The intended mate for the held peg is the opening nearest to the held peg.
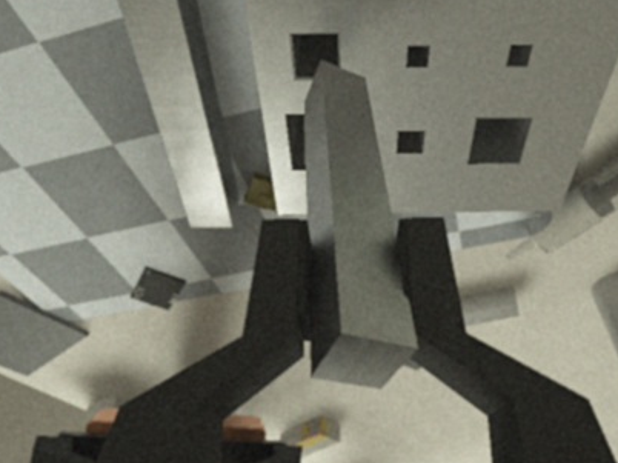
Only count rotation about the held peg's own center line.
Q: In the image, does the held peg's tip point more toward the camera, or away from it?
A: away

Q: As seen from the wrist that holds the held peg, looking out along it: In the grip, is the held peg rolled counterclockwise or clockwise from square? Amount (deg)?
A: clockwise, 25°
